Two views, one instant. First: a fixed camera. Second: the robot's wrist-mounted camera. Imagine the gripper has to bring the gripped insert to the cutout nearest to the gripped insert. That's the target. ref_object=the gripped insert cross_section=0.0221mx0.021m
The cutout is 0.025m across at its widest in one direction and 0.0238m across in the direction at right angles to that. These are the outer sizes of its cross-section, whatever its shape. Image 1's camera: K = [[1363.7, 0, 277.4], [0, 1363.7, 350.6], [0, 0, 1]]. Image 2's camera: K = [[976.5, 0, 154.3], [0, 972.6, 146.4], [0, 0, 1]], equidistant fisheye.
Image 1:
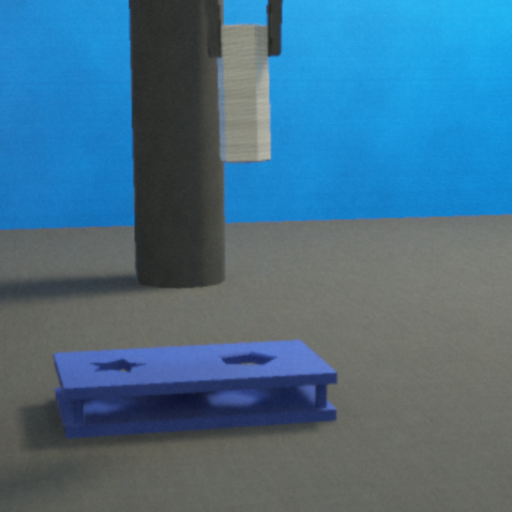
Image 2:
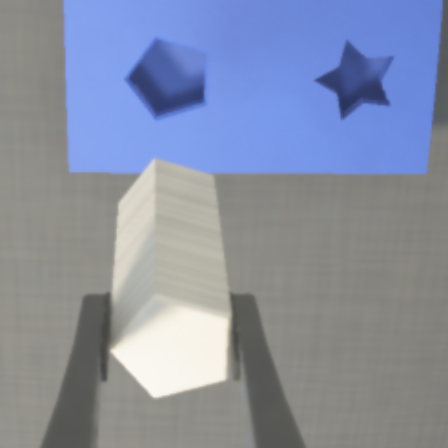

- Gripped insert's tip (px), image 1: (244, 161)
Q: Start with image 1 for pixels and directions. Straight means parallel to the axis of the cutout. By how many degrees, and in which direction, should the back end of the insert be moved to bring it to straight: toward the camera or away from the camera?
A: 2°, toward the camera
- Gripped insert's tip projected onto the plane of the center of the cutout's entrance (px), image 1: (246, 357)
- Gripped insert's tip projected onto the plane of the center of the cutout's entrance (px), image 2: (170, 84)
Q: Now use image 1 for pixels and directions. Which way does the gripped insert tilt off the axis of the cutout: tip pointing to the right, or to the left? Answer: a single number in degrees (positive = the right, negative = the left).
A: +1
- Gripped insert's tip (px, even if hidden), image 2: (170, 201)
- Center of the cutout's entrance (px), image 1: (247, 358)
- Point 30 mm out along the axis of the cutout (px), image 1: (246, 292)
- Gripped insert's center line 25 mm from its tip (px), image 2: (172, 256)
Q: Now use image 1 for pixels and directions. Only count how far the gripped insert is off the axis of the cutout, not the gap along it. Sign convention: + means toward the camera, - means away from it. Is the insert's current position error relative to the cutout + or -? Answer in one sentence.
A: The error is -.
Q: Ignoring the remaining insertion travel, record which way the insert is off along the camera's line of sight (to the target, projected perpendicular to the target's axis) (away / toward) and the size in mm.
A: Away, 1.7 mm
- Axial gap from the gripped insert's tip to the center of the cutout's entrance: 87.5 mm
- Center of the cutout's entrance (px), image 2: (170, 79)
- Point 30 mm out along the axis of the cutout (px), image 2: (170, 110)
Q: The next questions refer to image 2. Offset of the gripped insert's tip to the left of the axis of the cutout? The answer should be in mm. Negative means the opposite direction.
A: +0.1
